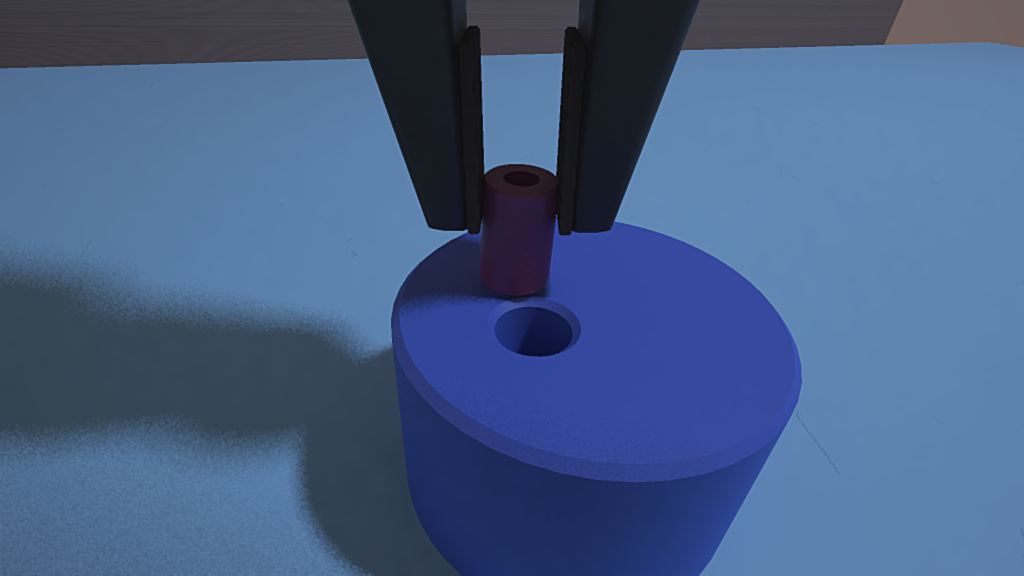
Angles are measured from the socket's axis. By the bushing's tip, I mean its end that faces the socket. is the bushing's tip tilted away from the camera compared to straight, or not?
yes

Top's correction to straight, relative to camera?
2° away from the camera.

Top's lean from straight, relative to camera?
2° toward the camera.

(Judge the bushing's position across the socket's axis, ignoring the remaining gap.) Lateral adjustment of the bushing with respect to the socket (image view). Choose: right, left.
Right

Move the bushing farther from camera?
No

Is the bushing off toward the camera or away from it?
away
